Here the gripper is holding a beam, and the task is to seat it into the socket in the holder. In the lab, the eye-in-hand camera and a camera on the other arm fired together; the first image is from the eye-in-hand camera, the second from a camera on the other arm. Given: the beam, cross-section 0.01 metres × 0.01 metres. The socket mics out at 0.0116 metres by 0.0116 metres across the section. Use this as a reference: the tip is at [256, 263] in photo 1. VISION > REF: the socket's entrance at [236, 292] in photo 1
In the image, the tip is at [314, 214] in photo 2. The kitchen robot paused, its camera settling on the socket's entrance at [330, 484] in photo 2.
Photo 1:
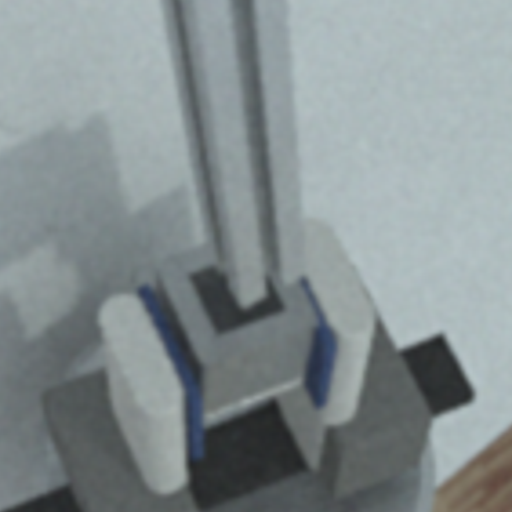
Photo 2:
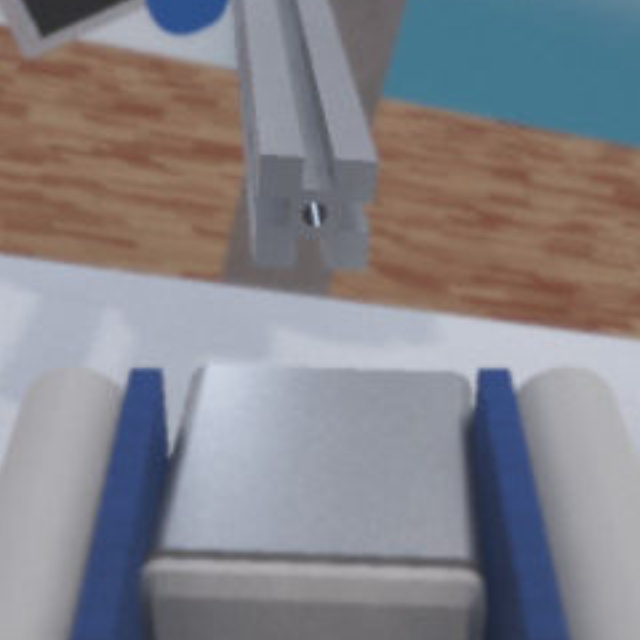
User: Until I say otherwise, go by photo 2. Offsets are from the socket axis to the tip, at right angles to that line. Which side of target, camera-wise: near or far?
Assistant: Near.
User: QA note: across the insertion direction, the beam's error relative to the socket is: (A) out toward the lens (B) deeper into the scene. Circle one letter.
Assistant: A
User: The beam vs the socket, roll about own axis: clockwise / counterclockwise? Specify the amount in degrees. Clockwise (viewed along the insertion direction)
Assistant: counterclockwise, 5 degrees
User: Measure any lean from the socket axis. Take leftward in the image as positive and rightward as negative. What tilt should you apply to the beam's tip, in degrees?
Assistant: 7°
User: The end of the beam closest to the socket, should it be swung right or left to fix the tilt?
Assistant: It should be swung left.
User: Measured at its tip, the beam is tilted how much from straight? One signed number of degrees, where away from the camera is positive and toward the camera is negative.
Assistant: -2°
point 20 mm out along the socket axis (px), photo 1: [245, 232]
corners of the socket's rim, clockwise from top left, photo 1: [187, 274], [255, 248], [286, 310], [217, 336]
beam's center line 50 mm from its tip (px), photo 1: [232, 75]
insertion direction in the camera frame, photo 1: [0.10, 0.33, 0.94]
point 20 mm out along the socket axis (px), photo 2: [341, 351]
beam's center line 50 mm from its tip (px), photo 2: [284, 50]
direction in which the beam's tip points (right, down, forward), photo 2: [0.07, 0.59, -0.80]
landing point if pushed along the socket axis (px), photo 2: [291, 380]
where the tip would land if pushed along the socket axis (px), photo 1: [242, 346]
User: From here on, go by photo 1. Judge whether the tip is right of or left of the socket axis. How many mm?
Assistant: right, 2.3 mm
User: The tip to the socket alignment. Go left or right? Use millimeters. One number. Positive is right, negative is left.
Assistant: -2.3
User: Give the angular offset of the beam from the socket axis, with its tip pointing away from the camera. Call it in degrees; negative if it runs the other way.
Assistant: +3
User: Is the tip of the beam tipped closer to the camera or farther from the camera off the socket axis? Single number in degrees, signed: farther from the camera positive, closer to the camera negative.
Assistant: +3
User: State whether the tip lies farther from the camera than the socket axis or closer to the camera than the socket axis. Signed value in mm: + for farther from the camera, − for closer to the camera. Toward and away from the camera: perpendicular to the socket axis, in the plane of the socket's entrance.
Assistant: -8.9
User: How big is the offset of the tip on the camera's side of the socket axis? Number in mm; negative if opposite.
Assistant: +8.9
